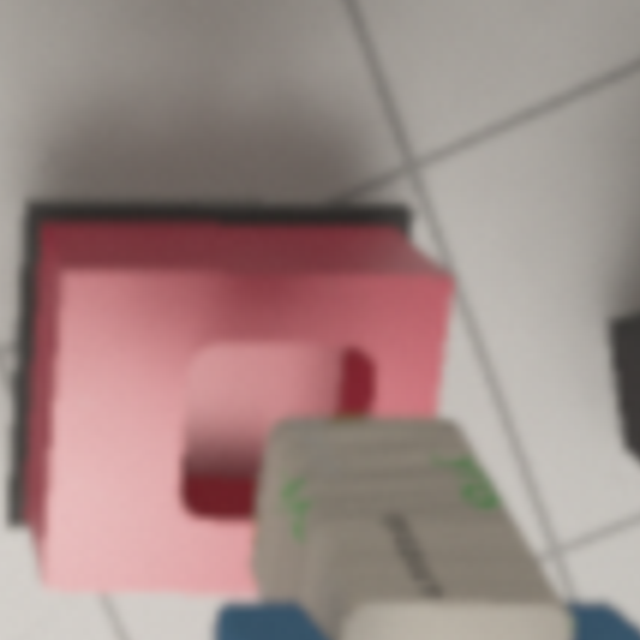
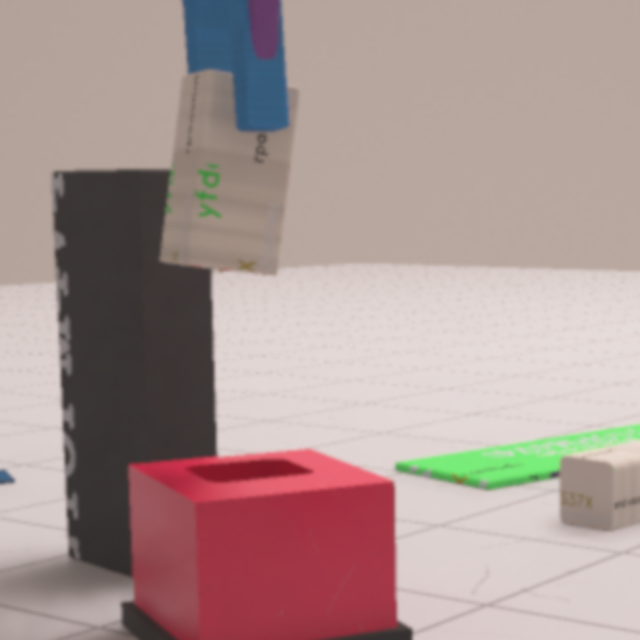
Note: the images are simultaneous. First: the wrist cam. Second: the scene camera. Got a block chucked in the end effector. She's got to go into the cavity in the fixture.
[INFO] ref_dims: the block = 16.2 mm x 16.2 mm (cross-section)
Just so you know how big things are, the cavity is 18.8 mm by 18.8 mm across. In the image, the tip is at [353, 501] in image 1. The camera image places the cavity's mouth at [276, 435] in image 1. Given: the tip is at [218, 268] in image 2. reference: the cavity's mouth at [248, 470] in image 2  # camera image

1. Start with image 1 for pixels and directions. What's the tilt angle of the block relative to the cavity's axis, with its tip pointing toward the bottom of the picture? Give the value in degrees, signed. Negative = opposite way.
-9.2
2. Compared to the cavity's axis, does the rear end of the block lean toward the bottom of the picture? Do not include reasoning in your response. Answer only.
yes
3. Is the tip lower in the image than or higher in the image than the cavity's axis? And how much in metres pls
0.0044 m higher
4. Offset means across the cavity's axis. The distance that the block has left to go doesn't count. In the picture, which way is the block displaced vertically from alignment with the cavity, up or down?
Up
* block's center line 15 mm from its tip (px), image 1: [392, 587]
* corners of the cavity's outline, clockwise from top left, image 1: [190, 343], [381, 346], [360, 525], [175, 521]
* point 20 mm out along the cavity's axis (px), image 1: [316, 496]
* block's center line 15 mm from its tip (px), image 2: [229, 180]
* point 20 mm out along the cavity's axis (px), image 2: [245, 354]
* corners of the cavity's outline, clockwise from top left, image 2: [179, 466], [281, 457], [320, 473], [212, 484]
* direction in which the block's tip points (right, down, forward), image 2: [-0.13, 0.99, 0.04]
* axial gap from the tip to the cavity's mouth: 0.0348 m
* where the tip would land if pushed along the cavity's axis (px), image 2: [224, 472]
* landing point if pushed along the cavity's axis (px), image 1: [277, 393]
